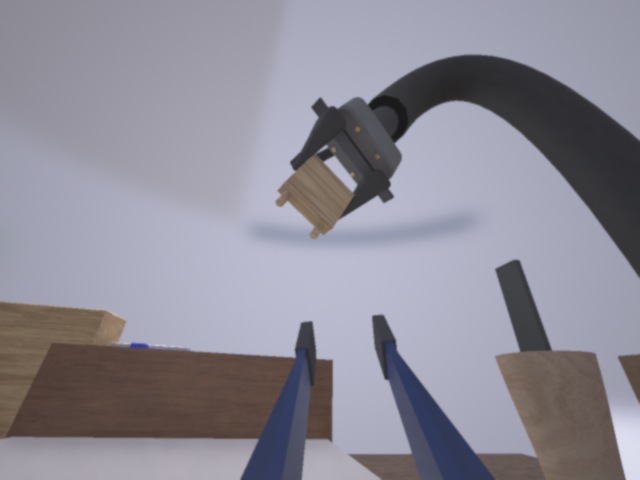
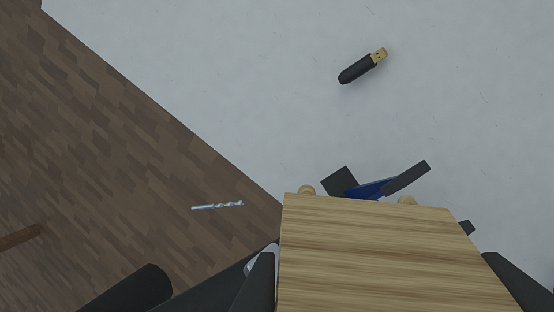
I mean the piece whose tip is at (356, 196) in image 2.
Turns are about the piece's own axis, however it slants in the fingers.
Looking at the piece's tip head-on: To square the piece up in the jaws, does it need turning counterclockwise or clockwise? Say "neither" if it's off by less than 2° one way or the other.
Clockwise
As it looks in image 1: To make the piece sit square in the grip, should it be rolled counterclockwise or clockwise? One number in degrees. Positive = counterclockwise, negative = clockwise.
-5
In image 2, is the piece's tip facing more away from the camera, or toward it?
Away
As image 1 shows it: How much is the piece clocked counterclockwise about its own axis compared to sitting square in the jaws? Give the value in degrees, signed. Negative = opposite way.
+5
